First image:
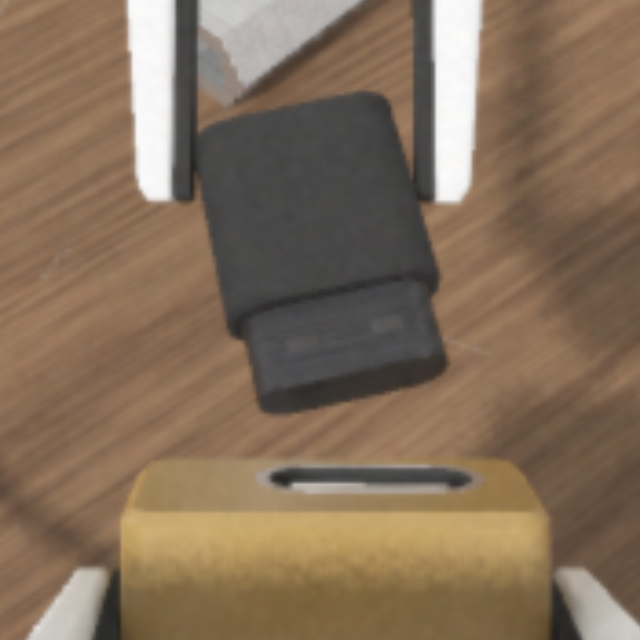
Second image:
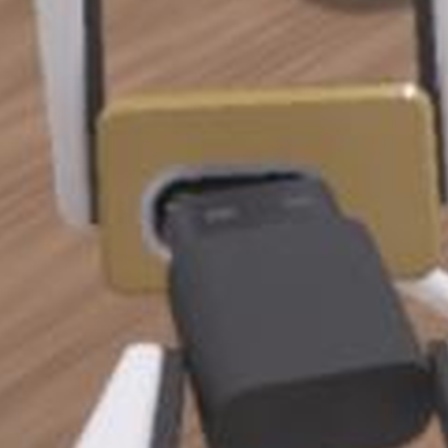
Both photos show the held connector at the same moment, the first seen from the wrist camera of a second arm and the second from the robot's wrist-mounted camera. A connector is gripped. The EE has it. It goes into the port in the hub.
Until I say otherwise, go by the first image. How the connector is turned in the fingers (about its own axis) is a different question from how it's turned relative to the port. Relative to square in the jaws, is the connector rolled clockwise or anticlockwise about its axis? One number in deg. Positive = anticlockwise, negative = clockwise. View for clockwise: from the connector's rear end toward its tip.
-2
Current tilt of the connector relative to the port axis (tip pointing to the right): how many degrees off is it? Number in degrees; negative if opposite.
+13
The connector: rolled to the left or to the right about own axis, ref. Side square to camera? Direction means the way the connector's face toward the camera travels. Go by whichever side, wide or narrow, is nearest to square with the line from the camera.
Right
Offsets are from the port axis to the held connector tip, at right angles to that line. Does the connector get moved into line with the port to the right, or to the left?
right
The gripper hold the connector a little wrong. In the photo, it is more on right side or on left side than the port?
Left side
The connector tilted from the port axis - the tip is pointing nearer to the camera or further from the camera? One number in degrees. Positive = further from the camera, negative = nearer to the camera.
-32
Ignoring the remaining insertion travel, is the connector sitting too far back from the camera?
No.
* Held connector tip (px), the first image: (354, 386)
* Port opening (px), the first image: (369, 478)
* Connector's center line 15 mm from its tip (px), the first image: (320, 248)
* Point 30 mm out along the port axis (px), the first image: (368, 165)
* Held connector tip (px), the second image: (250, 213)
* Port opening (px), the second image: (237, 212)
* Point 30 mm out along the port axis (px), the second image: (234, 262)
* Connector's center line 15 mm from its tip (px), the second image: (285, 312)
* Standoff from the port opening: 8.9 mm
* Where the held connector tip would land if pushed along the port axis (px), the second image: (250, 201)
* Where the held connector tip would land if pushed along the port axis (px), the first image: (354, 481)
